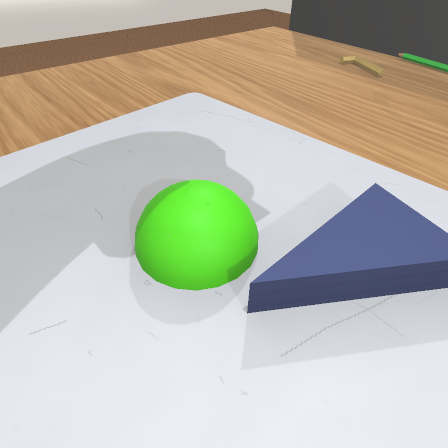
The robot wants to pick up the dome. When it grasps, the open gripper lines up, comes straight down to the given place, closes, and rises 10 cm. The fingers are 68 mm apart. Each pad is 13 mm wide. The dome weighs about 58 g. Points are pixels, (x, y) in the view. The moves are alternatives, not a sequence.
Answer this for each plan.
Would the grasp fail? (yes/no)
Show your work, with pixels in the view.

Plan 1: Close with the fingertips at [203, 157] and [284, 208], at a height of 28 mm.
Way in: clear.
Between the pads: nothing. They close 4 mm to the side of it.
Answer: yes

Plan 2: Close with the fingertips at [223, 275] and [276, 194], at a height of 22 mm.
Way in: clear.
The fingers overlap it by 2 mm from their tips.
They only catch its edge, so the first finger pushes it aside.
Answer: yes
